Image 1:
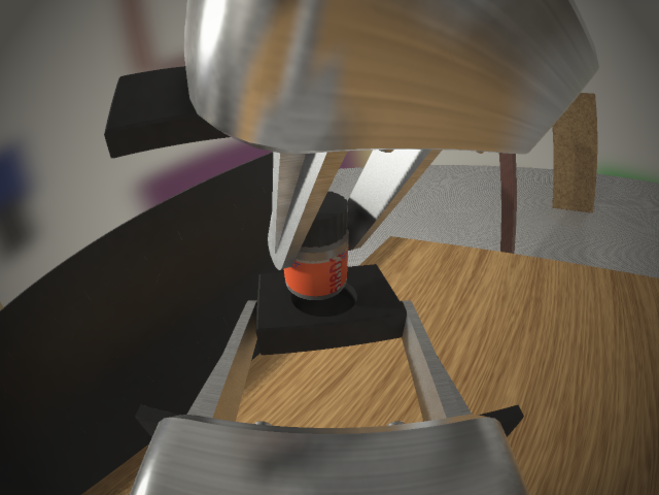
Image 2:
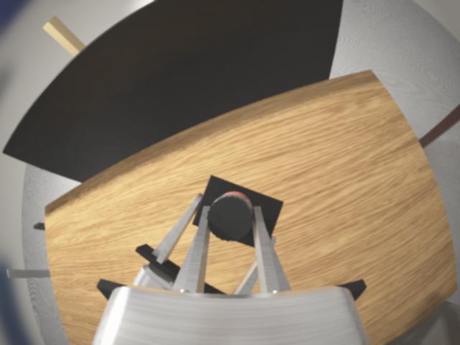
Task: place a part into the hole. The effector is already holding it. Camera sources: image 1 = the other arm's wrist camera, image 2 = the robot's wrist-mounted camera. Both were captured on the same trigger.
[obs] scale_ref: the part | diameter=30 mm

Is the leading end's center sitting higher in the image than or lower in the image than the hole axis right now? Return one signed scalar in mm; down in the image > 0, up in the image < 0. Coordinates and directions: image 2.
-5.7
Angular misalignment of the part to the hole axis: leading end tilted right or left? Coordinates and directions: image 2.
Right
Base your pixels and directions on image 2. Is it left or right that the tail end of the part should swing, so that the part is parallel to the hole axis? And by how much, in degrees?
Right, 5°
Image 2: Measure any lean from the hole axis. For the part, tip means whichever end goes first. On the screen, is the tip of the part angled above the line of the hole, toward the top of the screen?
Yes
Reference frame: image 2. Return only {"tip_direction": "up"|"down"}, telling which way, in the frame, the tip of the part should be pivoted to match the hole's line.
{"tip_direction": "down"}
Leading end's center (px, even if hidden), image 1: (316, 281)
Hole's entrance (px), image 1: (324, 295)
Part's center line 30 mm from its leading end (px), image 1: (314, 229)
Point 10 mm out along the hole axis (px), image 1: (323, 278)
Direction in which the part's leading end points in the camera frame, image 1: [0.00, 0.82, 0.58]
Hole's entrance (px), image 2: (235, 215)
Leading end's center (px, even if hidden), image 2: (234, 209)
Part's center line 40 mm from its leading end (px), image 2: (229, 219)
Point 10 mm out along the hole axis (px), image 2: (235, 216)
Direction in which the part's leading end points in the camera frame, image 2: [0.10, 0.04, 0.99]
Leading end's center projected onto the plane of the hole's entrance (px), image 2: (234, 209)
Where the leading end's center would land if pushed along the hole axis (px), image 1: (316, 290)
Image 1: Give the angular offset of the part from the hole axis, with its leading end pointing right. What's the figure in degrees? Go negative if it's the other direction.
1
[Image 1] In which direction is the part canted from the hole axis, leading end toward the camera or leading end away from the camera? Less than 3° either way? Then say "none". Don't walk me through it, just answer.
Away
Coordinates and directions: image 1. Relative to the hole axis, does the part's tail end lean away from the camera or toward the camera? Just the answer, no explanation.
Toward
